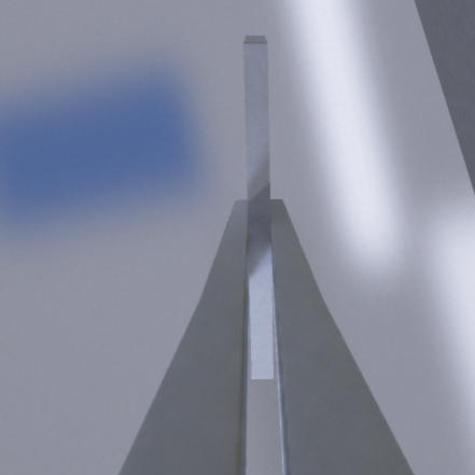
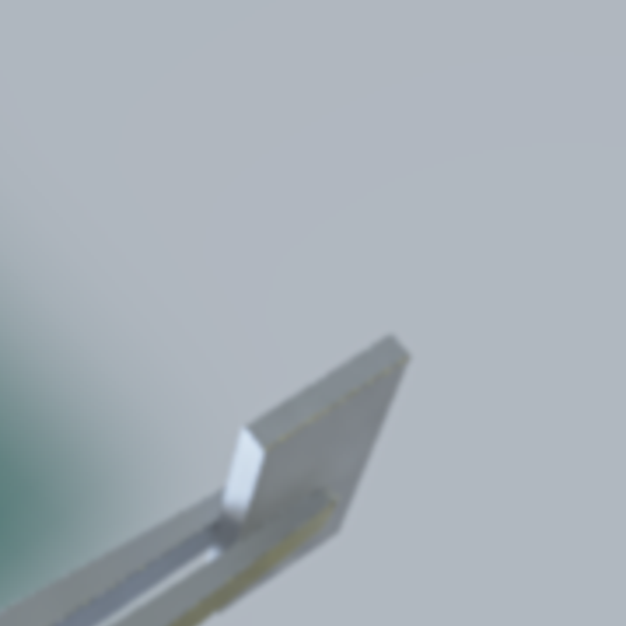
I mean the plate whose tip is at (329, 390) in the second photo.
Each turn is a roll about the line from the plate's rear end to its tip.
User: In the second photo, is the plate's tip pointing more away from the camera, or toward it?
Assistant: toward
